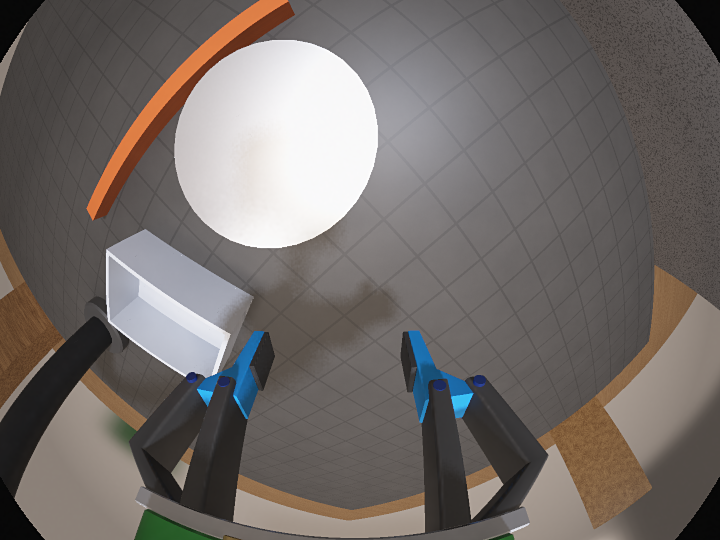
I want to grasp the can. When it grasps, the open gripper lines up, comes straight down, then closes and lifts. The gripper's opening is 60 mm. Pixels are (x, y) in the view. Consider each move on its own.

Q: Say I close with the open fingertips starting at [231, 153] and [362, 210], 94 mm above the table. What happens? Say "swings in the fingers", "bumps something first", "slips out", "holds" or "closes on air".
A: bumps something first

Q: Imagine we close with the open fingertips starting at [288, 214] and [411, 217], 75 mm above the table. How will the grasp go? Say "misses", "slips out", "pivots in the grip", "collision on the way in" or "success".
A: collision on the way in
